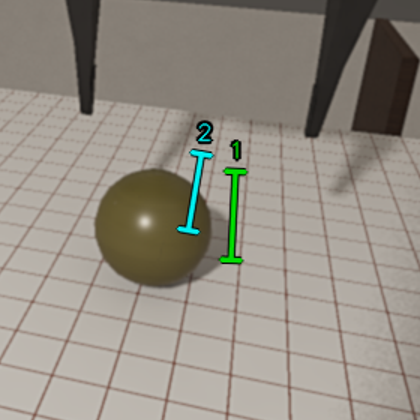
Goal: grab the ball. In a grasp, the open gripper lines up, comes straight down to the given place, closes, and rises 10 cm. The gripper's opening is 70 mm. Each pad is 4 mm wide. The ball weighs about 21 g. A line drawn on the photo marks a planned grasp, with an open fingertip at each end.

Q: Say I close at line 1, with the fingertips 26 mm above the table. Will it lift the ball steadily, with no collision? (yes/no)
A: no
